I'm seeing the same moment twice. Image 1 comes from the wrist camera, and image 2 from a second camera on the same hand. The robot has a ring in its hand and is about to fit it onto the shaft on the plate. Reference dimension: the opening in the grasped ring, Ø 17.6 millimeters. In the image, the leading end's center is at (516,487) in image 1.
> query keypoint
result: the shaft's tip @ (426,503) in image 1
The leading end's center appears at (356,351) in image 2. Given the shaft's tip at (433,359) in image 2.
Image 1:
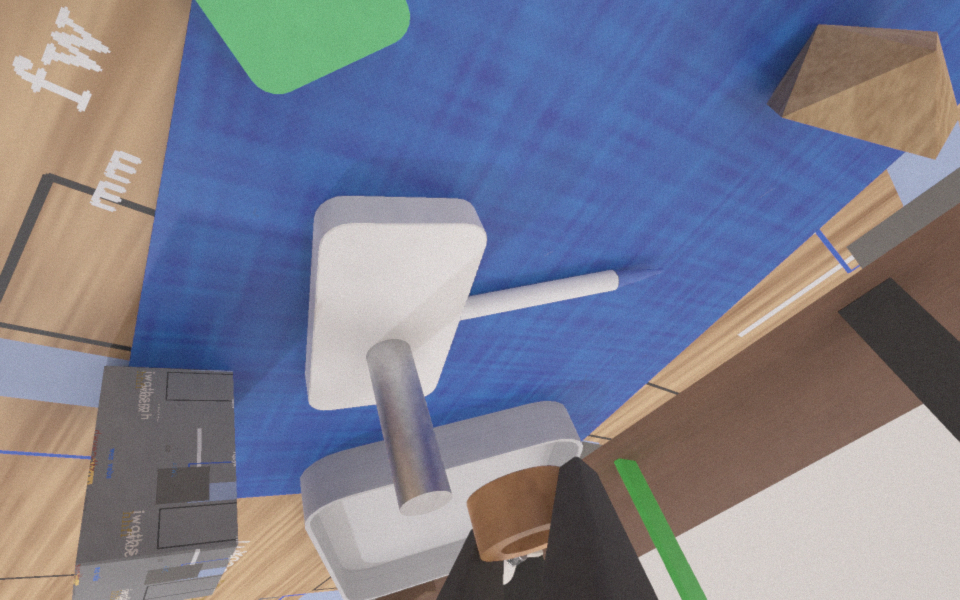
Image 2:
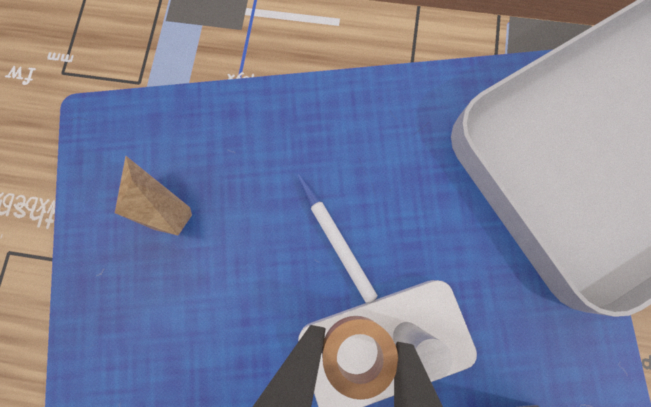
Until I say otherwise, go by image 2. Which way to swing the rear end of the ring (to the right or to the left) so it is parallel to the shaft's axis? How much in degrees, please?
3° left
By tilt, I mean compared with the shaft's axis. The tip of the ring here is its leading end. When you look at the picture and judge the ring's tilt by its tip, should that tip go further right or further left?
The tip should go further right.
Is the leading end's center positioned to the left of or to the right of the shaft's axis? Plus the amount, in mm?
34.5 mm left
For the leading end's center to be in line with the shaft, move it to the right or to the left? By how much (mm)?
34.5 mm right
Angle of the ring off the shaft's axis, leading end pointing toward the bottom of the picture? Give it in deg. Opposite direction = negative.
1
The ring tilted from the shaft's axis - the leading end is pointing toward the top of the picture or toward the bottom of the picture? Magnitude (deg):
1° down
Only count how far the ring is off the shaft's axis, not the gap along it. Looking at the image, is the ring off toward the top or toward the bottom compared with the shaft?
It's off toward the top of the image.
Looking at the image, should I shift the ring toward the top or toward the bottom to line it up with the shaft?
Shift it toward the bottom of the image.
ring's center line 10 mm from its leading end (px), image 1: (528,524)
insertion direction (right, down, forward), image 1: [-0.30, -0.74, 0.61]
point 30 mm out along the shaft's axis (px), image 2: (454,377)
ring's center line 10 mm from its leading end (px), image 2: (359,356)
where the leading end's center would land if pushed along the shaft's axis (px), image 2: (354,345)
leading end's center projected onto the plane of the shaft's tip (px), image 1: (501,447)
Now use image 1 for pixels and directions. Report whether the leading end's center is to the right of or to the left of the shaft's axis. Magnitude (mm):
26.2 mm right
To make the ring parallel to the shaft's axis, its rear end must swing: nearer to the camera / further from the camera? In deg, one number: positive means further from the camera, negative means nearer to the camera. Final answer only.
-3
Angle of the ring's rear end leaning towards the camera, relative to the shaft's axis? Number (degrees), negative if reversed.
-3
